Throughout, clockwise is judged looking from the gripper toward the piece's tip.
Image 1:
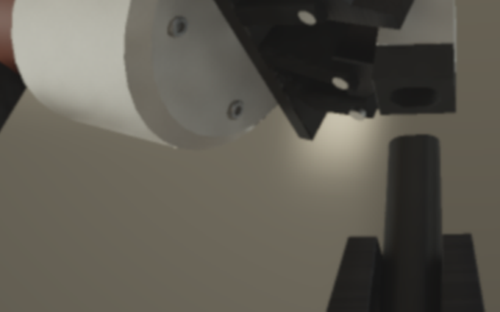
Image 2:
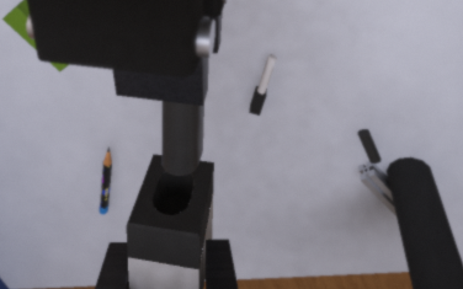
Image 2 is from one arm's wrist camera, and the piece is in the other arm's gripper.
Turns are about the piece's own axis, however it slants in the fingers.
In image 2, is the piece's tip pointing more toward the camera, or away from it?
Away
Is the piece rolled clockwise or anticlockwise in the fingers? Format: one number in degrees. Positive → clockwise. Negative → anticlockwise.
3
